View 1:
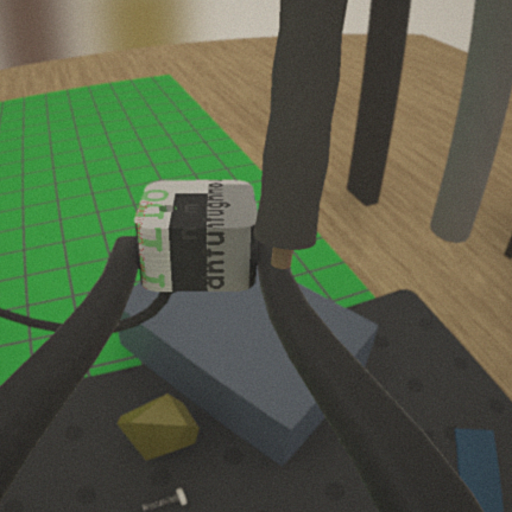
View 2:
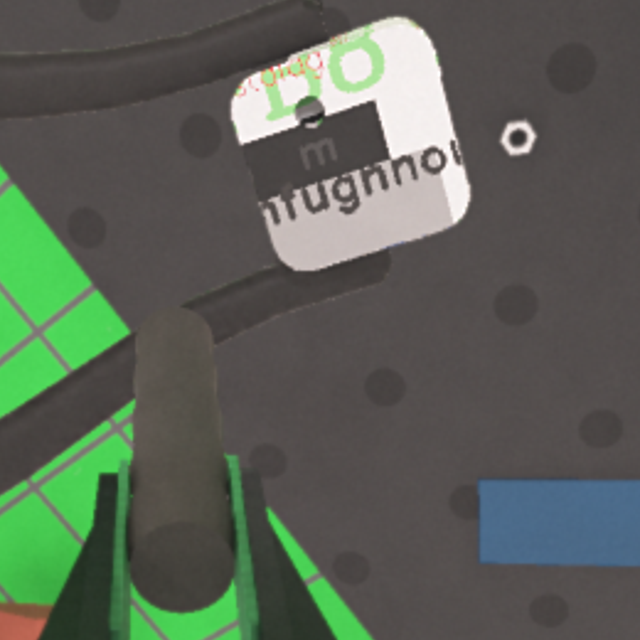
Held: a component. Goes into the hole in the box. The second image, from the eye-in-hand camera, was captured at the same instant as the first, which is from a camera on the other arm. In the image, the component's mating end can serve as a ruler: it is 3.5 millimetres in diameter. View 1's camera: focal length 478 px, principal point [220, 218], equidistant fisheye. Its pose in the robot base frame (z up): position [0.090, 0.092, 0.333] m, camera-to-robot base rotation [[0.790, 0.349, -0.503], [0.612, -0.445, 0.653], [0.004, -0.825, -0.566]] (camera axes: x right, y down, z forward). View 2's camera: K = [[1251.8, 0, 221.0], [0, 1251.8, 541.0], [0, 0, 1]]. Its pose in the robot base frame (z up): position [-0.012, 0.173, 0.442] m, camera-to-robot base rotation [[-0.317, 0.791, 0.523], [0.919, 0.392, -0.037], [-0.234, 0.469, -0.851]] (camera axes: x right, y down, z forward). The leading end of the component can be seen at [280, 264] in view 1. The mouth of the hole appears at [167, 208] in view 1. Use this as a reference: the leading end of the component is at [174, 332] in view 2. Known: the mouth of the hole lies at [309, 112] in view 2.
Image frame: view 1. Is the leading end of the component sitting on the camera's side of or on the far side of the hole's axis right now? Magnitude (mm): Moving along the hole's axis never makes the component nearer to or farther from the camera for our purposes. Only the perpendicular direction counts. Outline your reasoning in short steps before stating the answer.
Tip at [280, 264], hole at [167, 208]
Gap along the axis ≈ 1.3 mm
Pushed straight in, it lands at [280, 271]
Its miss has a component of 62.7 px towards the camera
Scale that way ≈ 2.34 px/mm
Offset = 62.7 / 2.34 = 26.8 mm
Answer: 26.8 mm to the camera's side
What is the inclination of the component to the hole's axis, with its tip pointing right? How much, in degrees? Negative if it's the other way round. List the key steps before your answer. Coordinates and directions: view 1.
Tip at [280, 264]
30 mm back along its center line: [304, 91]
If it were straight, that would be at [290, 93]
The difference has a component of 17.0 px right
At about 6.37 px/mm, that's 17.0 / 6.37 = 2.7 mm
Its rear end leans asin(2.7 / 30) = 5° that way, so its tip points left
Answer: -5
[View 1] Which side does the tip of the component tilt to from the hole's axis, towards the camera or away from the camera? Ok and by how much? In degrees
7 deg towards
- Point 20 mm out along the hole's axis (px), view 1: [163, 121]
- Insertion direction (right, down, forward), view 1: [0.00, 0.90, 0.44]
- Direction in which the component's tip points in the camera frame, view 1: [-0.09, 0.94, 0.32]
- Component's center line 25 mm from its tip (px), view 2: [176, 399]
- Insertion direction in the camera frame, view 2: [0.09, -0.44, 0.90]
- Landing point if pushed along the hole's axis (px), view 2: [175, 329]
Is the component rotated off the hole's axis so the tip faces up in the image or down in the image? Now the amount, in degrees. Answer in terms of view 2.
3 deg up
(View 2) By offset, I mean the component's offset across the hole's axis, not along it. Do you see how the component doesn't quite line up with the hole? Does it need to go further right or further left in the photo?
It needs to go further right.
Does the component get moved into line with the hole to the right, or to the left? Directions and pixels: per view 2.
right
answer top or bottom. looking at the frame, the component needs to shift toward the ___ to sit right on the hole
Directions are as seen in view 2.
top
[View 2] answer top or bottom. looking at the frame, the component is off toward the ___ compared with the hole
bottom
